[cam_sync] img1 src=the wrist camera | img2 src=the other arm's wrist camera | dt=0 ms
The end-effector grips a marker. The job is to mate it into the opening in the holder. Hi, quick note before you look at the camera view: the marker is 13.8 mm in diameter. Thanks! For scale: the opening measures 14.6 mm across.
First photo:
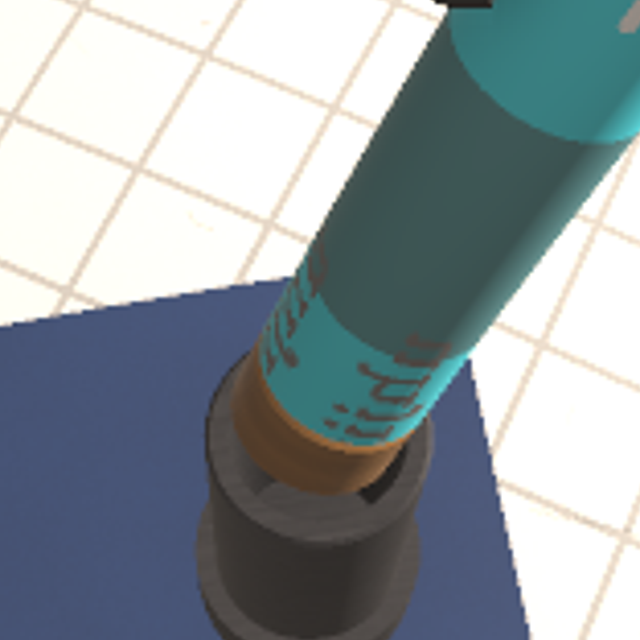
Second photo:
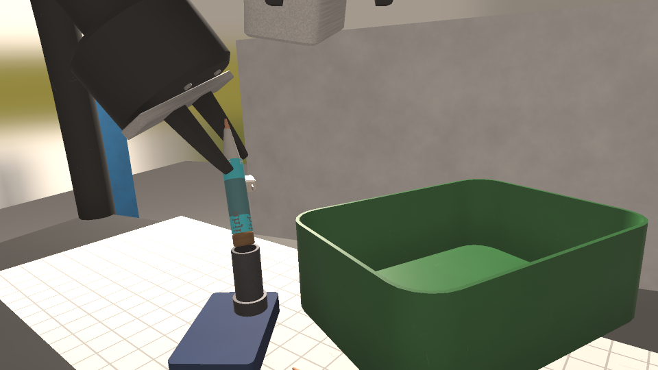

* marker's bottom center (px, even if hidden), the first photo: (310, 423)
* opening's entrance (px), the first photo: (319, 433)
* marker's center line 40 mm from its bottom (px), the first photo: (530, 90)
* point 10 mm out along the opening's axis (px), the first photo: (323, 388)
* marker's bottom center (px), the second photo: (244, 245)
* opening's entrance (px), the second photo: (245, 248)
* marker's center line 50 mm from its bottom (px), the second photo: (233, 170)
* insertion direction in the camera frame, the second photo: [0.04, 0.97, 0.24]
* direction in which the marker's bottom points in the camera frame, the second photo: [0.17, 0.98, -0.10]
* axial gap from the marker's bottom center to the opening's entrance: 2.3 mm
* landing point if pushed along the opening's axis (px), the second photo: (244, 248)
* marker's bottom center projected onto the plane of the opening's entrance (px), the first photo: (309, 433)
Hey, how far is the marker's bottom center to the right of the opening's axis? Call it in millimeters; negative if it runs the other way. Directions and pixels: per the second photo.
-0.4
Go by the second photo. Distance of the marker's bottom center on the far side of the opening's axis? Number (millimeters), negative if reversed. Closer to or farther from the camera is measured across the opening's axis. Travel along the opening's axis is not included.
-0.7
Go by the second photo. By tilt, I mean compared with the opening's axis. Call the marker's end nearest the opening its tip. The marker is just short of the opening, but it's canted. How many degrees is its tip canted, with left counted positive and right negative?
-3°
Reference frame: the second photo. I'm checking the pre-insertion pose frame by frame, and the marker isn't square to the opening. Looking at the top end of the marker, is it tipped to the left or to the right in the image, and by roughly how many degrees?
To the left, about 3°
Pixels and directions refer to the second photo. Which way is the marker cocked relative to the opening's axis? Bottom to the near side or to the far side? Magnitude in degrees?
near side, 21 deg
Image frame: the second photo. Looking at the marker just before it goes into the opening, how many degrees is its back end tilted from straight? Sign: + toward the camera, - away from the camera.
-21°
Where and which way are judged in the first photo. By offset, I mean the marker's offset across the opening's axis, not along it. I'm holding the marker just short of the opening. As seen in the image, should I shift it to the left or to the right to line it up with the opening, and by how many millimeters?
To the right, 0.8 mm
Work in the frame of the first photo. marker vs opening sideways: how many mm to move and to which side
0.8 mm, right
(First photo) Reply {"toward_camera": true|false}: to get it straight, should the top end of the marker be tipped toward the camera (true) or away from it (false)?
{"toward_camera": true}
